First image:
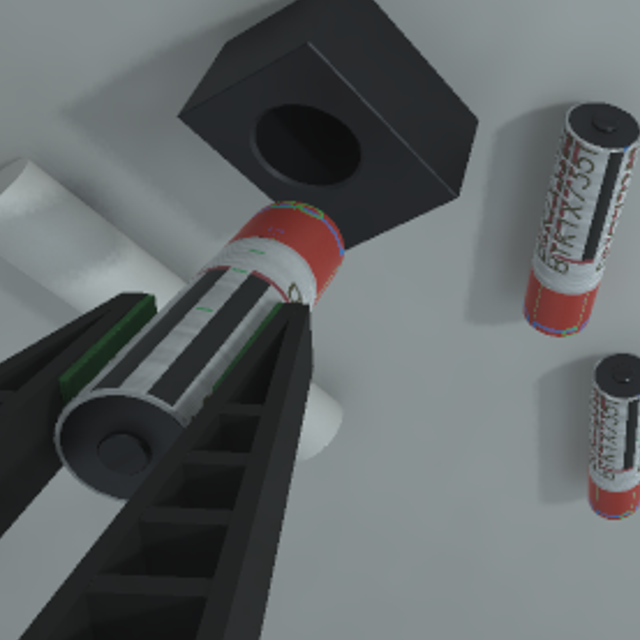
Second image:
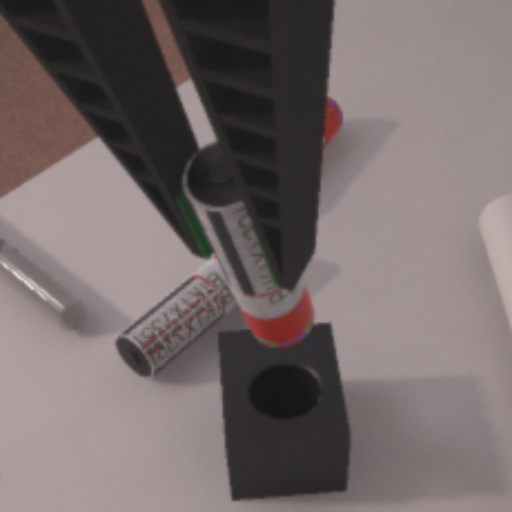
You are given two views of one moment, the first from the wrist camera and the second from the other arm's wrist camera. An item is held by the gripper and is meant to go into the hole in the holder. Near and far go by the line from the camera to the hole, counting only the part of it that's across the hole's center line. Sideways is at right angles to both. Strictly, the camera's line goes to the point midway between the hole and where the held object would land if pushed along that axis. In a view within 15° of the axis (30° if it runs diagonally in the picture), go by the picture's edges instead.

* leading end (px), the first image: (296, 244)
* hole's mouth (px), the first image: (306, 149)
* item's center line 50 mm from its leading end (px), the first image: (179, 386)
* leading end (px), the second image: (282, 318)
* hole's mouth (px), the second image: (284, 389)
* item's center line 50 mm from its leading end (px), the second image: (240, 214)
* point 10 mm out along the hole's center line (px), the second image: (284, 366)
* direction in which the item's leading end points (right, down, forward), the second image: [0.23, 0.33, 0.92]
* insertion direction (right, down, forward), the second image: [0.05, 0.60, 0.80]
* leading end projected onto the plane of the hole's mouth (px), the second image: (283, 372)
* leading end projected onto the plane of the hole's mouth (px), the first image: (328, 170)
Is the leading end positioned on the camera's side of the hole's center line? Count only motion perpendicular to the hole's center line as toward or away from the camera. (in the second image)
no
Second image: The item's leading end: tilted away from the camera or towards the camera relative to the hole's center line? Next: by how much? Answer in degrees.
away, 17 degrees
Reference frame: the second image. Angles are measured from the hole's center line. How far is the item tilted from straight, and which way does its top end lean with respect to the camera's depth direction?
17 degrees, top end toward the camera
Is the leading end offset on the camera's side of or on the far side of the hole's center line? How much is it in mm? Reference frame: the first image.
far side, 3.4 mm
